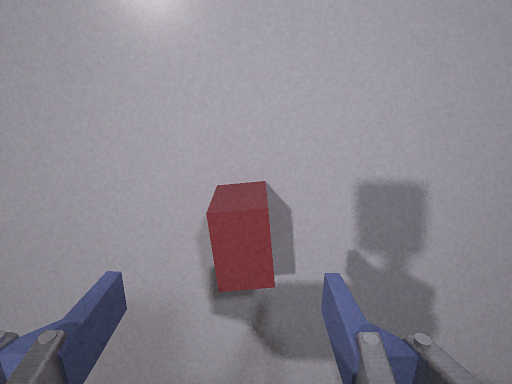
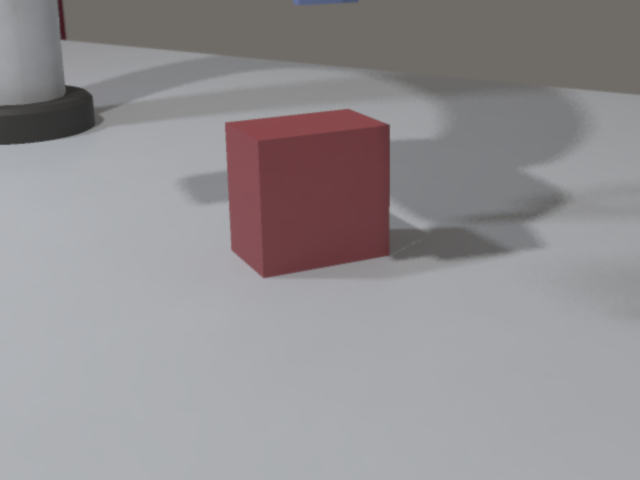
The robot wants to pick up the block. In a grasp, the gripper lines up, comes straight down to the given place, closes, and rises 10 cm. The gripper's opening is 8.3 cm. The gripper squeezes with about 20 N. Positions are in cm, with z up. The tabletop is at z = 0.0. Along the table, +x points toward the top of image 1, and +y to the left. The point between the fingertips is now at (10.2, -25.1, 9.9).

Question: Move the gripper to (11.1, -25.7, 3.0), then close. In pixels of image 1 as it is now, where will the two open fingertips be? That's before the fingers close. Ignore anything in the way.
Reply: (177, 209) and (311, 210)

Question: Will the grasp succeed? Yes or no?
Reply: Yes
